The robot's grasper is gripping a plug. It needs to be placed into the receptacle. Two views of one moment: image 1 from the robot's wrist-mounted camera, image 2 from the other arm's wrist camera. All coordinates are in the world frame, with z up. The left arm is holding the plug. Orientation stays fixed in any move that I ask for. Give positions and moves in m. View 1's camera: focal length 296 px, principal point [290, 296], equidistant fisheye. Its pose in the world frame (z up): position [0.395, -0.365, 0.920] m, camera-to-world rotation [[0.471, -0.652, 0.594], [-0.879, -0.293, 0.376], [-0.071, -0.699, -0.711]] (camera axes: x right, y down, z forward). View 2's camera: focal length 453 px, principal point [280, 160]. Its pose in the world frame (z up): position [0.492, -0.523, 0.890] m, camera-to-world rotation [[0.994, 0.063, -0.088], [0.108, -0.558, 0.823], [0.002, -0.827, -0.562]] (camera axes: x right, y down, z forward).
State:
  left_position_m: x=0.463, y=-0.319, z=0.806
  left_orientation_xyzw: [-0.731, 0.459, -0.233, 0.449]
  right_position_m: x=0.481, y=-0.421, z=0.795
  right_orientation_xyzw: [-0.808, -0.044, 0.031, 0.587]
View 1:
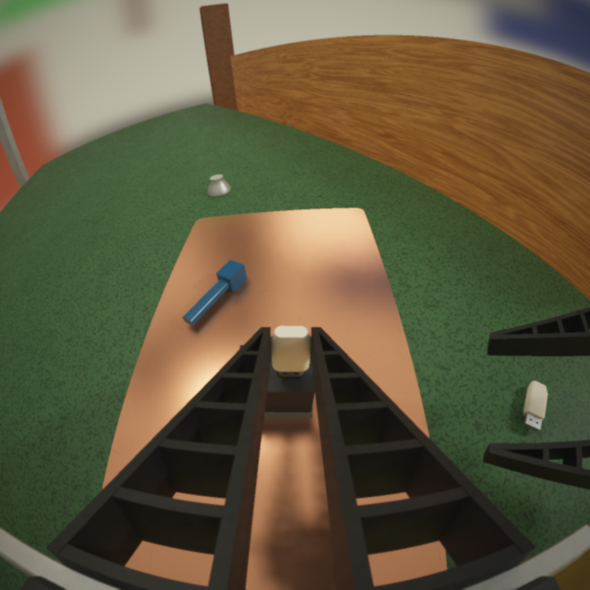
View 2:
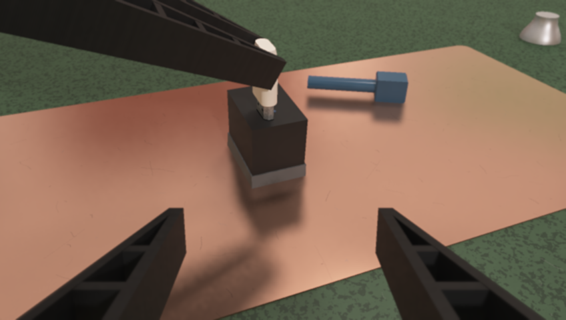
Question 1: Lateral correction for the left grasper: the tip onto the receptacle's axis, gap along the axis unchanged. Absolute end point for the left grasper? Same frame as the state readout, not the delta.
x=0.463, y=-0.319, z=0.806

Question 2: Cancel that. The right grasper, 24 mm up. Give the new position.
x=0.481, y=-0.421, z=0.819
